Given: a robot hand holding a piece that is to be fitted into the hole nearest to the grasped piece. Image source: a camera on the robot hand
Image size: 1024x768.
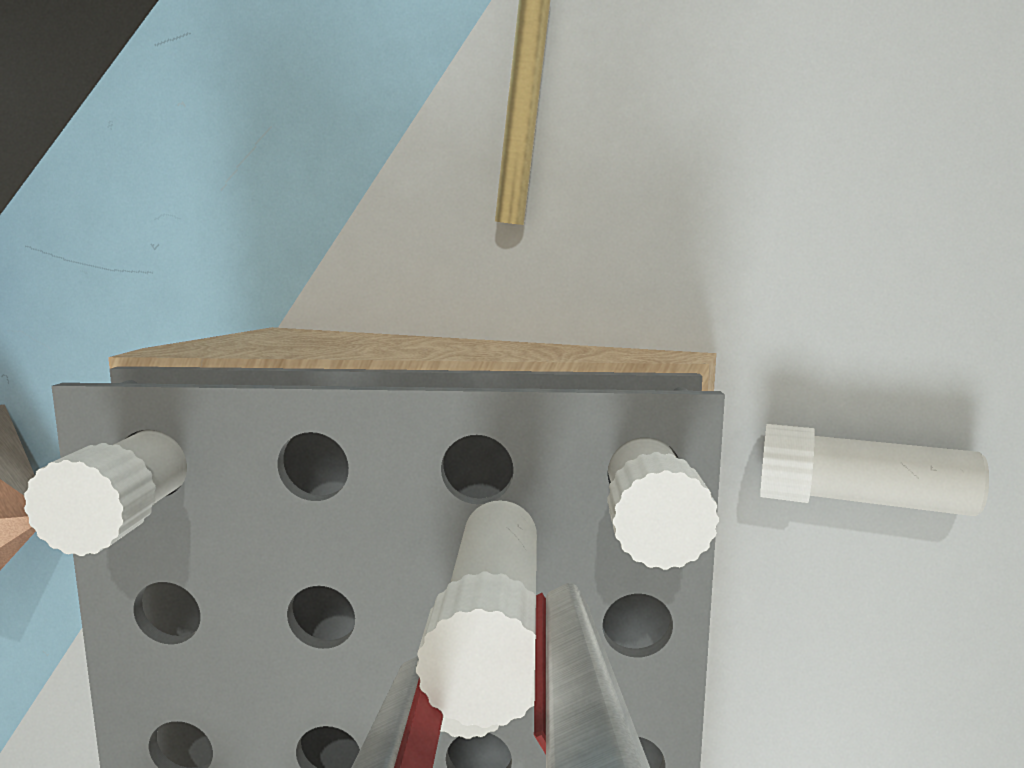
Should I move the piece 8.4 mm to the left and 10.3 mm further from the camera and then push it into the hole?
Not yet. That move goes the wrong way. Move the piece 8.4 mm to the left and 10.3 mm nearer to the camera. Then slide it straight in.
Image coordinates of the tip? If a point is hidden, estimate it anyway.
[500, 533]
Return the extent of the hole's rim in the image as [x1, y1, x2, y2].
[441, 435, 513, 504]
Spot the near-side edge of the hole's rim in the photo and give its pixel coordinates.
[484, 435]
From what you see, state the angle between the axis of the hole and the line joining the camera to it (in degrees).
19
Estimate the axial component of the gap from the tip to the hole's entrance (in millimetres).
10.1
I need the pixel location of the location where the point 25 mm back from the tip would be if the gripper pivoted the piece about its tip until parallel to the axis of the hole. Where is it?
[493, 585]
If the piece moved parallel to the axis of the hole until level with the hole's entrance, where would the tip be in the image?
[503, 516]
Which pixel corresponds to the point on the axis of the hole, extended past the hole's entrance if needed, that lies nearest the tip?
[473, 483]
